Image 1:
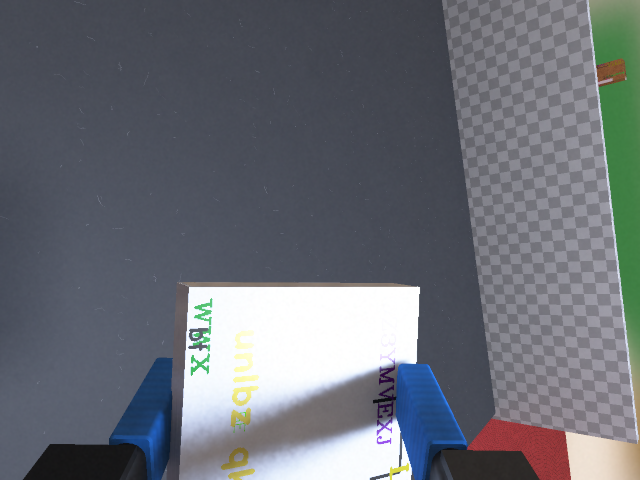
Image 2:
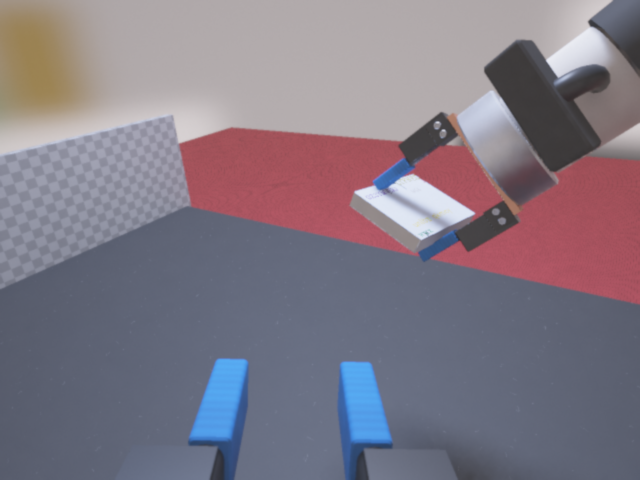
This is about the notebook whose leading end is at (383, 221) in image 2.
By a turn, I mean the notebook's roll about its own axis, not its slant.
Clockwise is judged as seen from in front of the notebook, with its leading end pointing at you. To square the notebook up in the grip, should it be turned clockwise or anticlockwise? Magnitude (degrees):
26° clockwise
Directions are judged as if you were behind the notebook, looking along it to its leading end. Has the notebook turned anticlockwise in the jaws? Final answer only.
no
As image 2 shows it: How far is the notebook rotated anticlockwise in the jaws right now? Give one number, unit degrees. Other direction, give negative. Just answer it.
+26
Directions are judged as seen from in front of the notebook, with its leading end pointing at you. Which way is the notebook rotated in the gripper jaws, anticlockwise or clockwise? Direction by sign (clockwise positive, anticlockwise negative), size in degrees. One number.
-26
